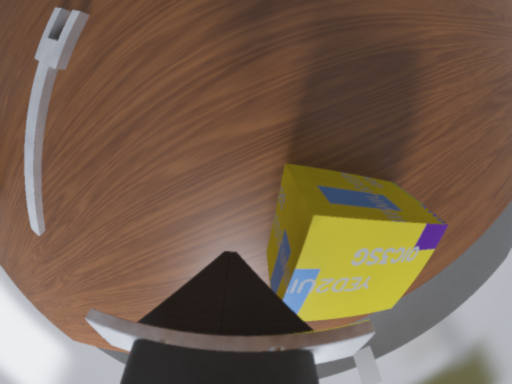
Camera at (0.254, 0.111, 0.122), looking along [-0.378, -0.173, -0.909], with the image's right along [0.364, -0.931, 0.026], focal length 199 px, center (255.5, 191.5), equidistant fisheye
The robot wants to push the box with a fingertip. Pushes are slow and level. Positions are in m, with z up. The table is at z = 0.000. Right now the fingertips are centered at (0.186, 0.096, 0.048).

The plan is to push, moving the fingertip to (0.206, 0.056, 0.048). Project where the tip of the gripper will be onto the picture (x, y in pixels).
(318, 246)

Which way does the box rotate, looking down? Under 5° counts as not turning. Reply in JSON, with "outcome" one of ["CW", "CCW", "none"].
{"outcome": "CW"}
